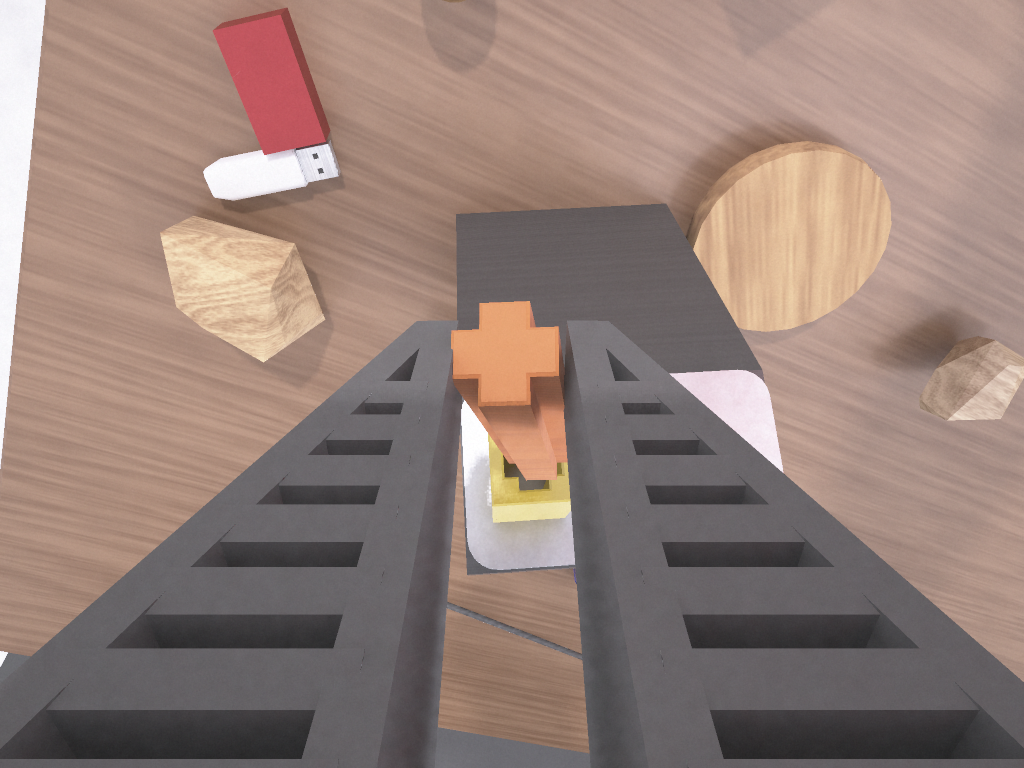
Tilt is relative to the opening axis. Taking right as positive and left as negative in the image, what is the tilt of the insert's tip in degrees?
8°
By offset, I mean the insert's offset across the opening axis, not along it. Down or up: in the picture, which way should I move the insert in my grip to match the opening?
up
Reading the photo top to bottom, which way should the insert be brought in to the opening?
Toward the top
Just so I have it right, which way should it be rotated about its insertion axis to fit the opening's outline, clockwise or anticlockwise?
Anticlockwise
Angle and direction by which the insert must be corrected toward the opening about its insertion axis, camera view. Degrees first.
4° counterclockwise
